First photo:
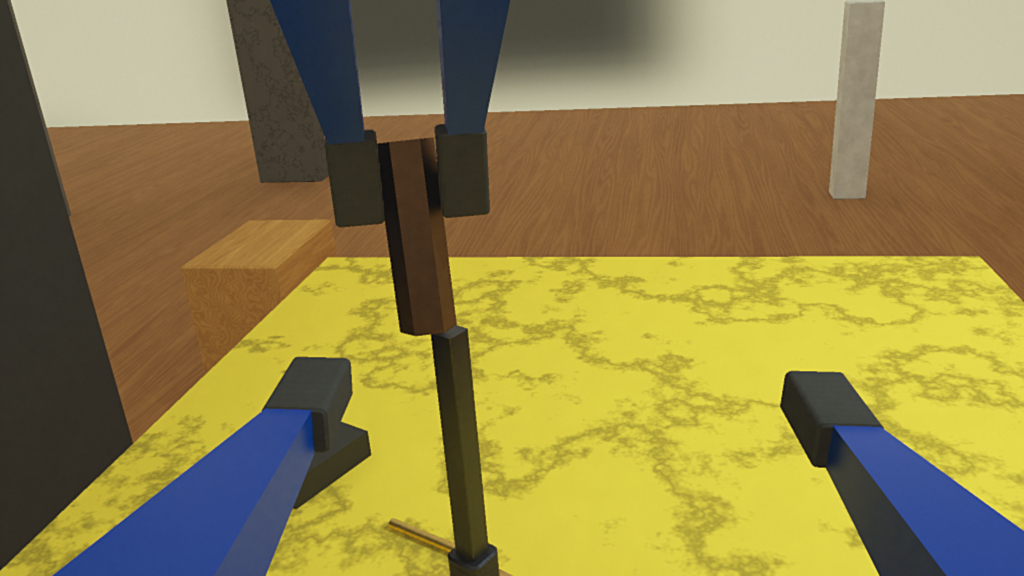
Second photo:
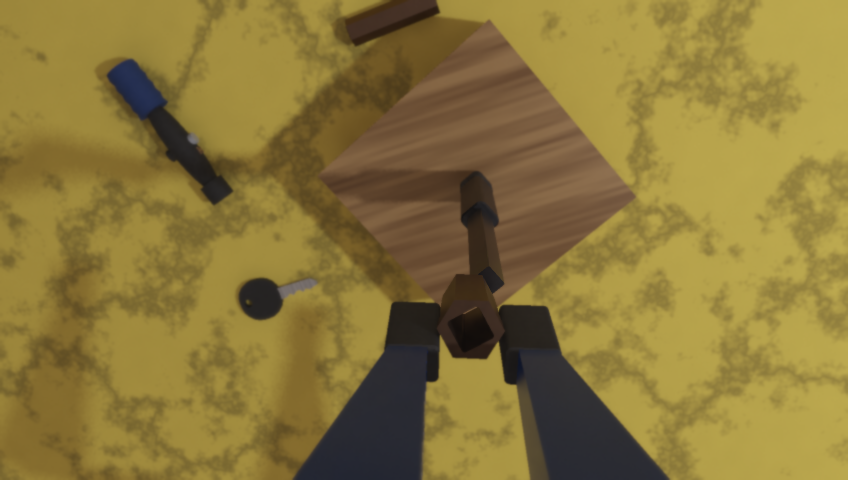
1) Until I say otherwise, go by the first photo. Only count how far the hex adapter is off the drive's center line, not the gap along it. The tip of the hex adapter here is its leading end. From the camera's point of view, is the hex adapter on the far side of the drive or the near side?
The near side

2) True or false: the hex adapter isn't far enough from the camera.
True

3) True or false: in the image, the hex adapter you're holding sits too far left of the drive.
True

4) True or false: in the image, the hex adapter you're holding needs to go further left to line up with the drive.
False

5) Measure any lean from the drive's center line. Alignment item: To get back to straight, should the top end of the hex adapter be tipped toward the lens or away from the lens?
The top end should be tipped 12.0° toward the lens.
